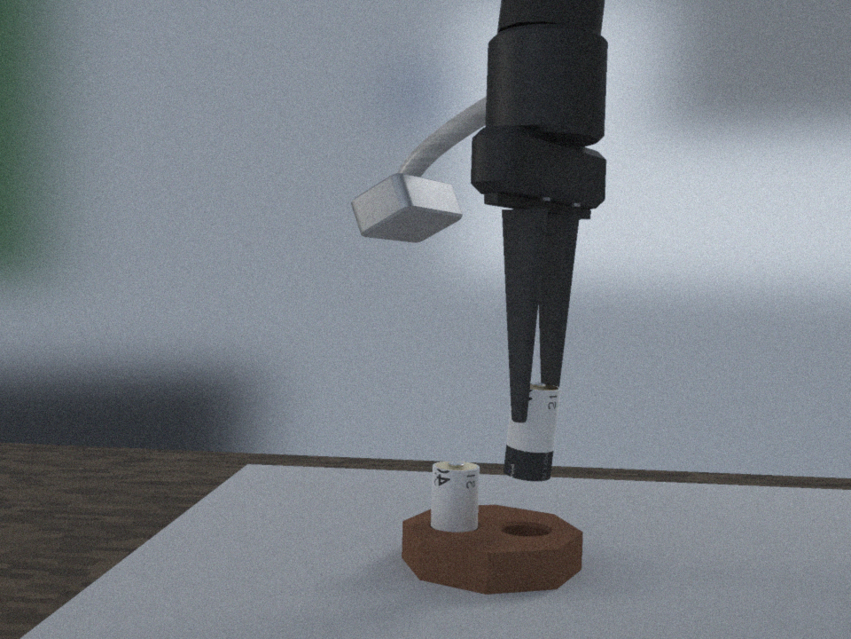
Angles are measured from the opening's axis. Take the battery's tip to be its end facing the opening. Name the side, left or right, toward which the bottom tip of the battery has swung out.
left

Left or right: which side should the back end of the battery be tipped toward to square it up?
Left

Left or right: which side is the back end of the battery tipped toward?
Right

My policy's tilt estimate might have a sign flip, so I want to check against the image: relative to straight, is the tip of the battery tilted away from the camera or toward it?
The tip is tilted away from the camera.

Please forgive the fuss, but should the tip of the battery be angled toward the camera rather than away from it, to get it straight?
Yes

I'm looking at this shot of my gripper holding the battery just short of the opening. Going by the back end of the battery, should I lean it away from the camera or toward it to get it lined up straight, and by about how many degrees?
Away from the camera, 3°
